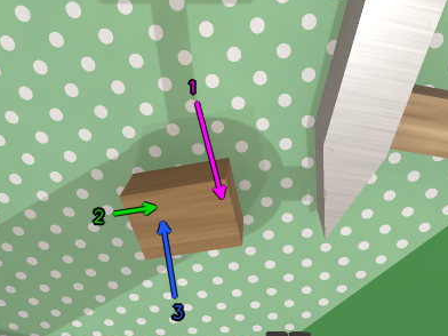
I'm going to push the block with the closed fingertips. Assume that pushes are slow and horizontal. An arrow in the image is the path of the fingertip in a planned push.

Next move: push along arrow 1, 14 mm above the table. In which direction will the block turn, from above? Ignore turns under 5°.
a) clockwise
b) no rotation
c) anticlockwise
a
